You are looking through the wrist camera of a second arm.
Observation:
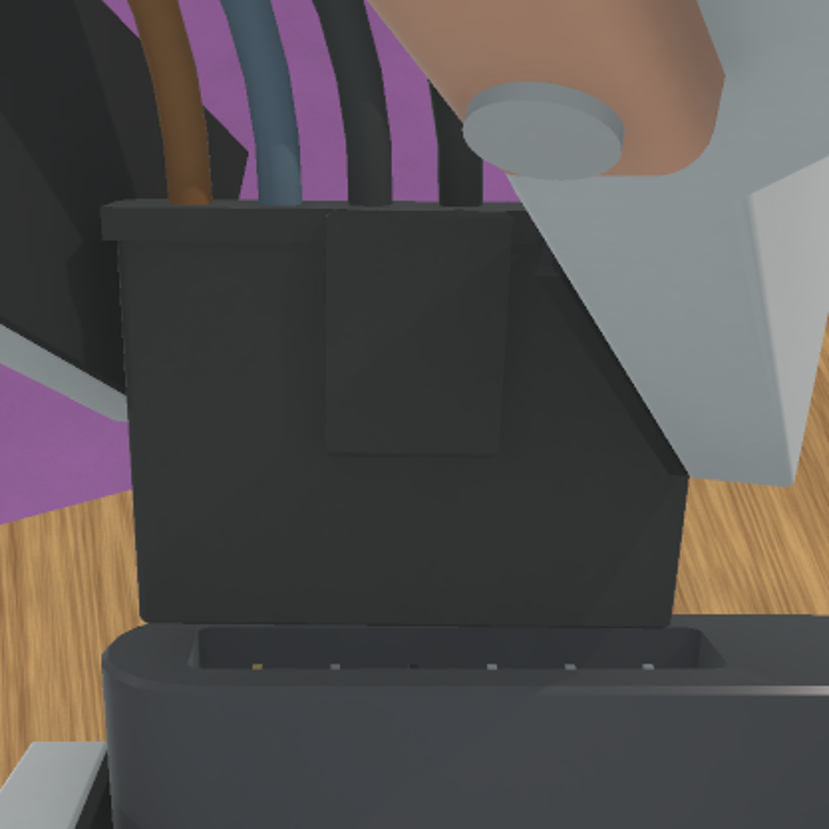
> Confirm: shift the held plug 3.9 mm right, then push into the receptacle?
No. Tilt the held plug's tail end 2° to the far side, pivoting on its leading end. Then make that move, and guide it straight in.
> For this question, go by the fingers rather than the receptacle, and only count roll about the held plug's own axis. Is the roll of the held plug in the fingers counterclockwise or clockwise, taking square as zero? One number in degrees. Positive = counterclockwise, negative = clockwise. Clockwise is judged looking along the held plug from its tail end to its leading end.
27
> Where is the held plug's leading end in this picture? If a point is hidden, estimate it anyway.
(403, 607)
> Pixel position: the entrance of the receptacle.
(453, 647)
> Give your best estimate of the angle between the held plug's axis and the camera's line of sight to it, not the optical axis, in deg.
70°
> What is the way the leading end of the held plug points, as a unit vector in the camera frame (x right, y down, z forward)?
[-0.01, 0.91, 0.42]
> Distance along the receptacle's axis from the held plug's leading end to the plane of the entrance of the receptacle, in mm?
3.0 mm
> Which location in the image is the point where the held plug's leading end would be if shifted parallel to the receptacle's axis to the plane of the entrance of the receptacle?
(402, 643)
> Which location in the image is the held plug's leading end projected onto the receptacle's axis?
(454, 610)
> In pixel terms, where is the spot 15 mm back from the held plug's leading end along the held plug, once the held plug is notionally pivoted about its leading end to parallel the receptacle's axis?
(407, 407)
